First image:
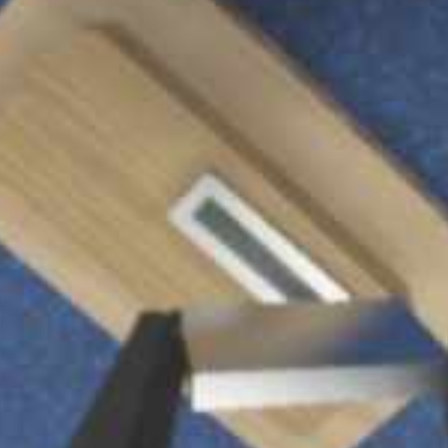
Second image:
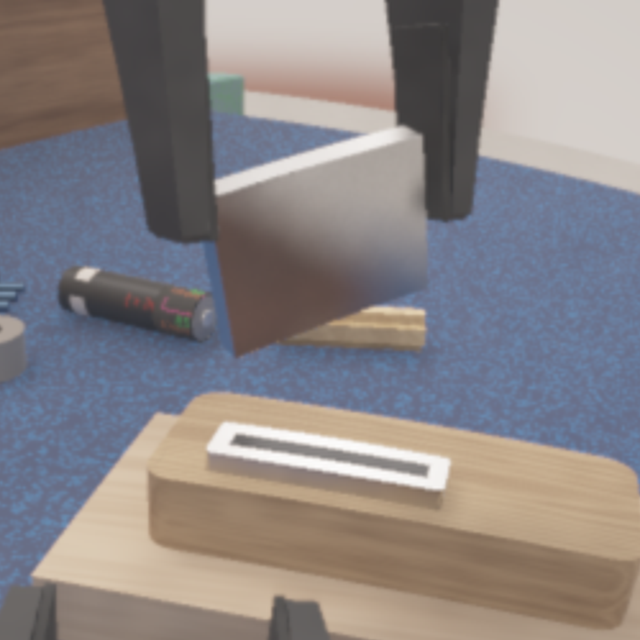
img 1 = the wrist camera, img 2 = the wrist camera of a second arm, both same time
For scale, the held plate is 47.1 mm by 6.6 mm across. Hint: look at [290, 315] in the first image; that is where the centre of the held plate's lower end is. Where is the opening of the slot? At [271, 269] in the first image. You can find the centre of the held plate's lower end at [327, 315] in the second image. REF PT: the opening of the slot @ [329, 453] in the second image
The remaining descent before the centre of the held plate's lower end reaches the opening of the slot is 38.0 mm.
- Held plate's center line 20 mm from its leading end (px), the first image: [310, 350]
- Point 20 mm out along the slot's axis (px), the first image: [265, 302]
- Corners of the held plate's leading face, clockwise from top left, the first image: [177, 304], [400, 297], [398, 326], [178, 334]
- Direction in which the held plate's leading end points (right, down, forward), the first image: [-0.27, -0.39, 0.88]
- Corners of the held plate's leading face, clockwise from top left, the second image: [221, 345], [411, 276], [428, 288], [235, 359]
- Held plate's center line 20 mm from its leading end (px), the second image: [319, 232]
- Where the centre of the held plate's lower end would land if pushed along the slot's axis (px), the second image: [316, 469]
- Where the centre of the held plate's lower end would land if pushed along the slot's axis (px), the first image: [299, 249]

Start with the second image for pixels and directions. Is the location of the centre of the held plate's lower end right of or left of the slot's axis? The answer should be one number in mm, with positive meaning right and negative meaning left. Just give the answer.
-3

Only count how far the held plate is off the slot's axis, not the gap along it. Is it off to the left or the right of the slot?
left

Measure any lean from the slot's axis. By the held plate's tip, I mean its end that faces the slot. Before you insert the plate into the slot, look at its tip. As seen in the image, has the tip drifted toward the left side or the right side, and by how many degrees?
The right side, 8 degrees

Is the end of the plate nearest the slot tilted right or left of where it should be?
right

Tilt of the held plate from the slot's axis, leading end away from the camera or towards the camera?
Away

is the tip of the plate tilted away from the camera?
yes

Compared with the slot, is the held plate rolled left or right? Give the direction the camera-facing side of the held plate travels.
Right

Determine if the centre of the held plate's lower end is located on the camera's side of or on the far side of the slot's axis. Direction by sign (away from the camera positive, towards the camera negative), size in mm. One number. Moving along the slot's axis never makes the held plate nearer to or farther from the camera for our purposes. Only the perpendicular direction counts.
-8

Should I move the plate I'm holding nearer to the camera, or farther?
I should move it farther.

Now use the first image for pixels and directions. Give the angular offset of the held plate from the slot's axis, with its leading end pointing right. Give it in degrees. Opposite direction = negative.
-13
